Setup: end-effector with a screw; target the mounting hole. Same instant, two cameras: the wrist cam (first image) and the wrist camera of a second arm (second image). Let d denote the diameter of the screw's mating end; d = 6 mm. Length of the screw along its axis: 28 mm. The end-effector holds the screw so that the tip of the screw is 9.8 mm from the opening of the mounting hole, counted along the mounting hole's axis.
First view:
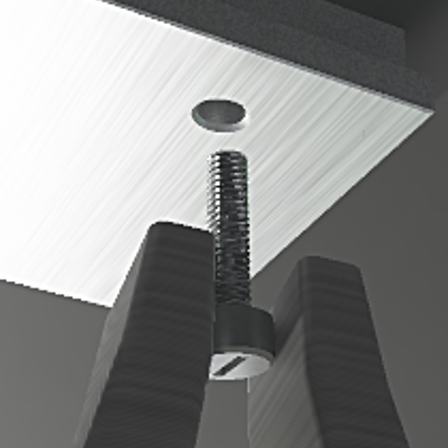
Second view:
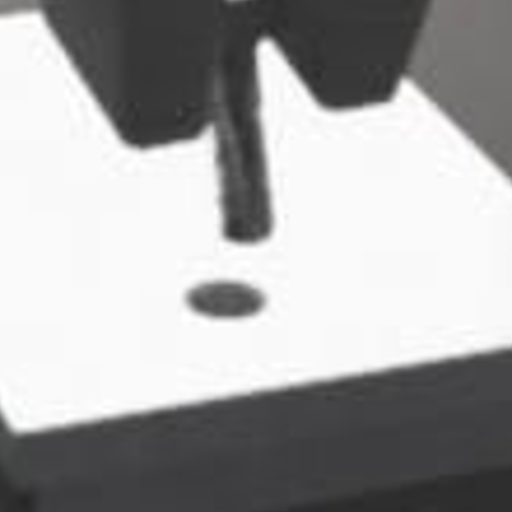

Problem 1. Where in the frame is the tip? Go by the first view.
[227, 159]
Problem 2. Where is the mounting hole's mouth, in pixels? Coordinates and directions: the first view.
[221, 116]
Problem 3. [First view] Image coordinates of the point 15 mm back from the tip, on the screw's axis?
[228, 264]
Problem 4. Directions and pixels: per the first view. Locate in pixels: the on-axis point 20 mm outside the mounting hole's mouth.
[207, 240]
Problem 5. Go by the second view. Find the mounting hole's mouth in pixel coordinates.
[226, 299]
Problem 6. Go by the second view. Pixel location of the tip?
[248, 233]
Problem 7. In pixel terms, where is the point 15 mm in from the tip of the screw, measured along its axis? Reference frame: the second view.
[233, 96]
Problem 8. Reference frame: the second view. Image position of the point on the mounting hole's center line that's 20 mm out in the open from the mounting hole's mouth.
[231, 119]
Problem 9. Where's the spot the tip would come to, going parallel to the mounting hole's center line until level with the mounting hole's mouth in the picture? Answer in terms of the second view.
[245, 321]
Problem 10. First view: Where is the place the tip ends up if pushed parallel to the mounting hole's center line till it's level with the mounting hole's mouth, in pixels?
[232, 100]
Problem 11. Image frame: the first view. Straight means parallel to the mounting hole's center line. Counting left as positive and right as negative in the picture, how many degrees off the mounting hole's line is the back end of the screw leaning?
-6°
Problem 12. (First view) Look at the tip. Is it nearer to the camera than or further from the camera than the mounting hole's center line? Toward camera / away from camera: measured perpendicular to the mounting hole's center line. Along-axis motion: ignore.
nearer
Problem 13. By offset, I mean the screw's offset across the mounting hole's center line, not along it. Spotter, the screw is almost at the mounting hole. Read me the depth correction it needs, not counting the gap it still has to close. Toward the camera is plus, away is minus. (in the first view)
-4.5 mm
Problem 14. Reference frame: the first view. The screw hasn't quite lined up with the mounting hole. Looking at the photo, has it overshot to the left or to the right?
It has overshot to the right.
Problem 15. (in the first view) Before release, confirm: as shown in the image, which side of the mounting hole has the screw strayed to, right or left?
Right
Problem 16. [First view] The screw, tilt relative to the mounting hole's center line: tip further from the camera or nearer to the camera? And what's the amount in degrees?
nearer, 4°
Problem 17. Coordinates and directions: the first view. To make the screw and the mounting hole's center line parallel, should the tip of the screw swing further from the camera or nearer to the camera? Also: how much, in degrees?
further, 4°
